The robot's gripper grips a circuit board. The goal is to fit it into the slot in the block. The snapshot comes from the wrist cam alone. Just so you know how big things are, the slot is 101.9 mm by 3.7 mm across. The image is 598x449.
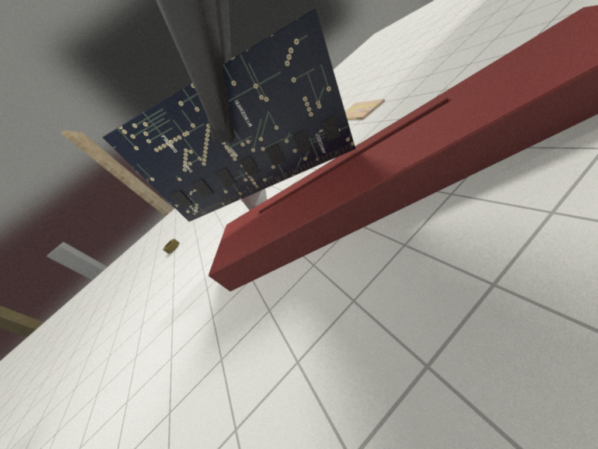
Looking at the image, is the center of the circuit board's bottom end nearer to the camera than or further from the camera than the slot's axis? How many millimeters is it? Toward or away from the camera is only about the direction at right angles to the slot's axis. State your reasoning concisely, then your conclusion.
Leading end at (265, 188), slot at (341, 163)
Gap along the axis ≈ 8.7 mm
Pushed straight in, it lands at (274, 200)
Its miss has a component of 9.3 px further from the camera
Scale that way ≈ 0.8 px/mm
Offset = 9.3 / 0.8 = 11.6 mm
=> 11.6 mm further

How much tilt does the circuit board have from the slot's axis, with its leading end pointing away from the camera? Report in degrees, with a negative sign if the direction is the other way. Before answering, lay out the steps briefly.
Leading end at (265, 188)
20 mm back along its center line: (244, 155)
If it were straight, that would be at (239, 157)
The difference has a component of 0.9 px nearer to the camera
At about 0.51 px/mm, that's 0.9 / 0.51 = 1.8 mm
Its top leans asin(1.8 / 20) = 5° that way, so its leading end points further from the camera
=> 5

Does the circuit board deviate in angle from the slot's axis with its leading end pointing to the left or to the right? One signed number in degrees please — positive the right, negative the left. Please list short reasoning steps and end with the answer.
Leading end at (265, 188)
20 mm back along its center line: (244, 155)
If it were straight, that would be at (239, 157)
The difference has a component of 5.5 px to the right
At about 2.05 px/mm, that's 5.5 / 2.05 = 2.7 mm
Its top leans asin(2.7 / 20) = 8° that way, so its leading end points to the left
=> -8
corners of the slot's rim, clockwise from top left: (260, 209), (445, 98), (450, 100), (259, 213)
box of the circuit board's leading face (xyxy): [192, 150, 350, 220]
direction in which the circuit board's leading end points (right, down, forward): [0.41, 0.68, 0.61]
